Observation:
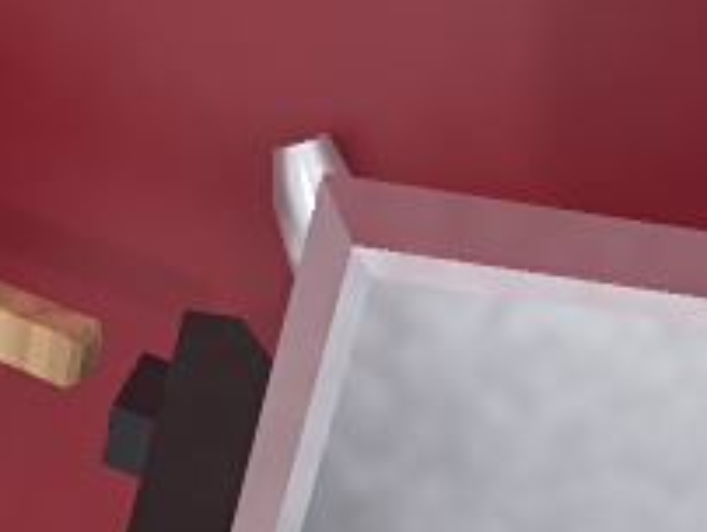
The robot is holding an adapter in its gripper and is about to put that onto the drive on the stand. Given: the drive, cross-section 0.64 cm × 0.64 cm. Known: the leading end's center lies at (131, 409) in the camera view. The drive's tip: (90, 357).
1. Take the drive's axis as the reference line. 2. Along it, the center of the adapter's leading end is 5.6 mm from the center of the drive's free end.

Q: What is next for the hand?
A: Tilt the adapter's tail end 2° toward the camera, pivoting on its leading end. Shift the adapter 4 mm up in the image and 4 mm toward the camera. Then push it straight on.
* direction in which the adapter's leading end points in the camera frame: [-0.89, -0.32, 0.33]
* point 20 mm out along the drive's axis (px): (253, 424)
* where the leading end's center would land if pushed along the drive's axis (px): (89, 391)
